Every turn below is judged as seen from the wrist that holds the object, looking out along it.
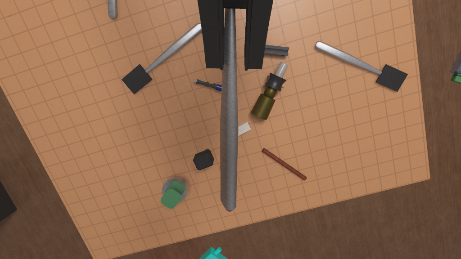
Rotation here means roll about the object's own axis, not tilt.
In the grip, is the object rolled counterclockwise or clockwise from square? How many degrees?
Counterclockwise, 28°
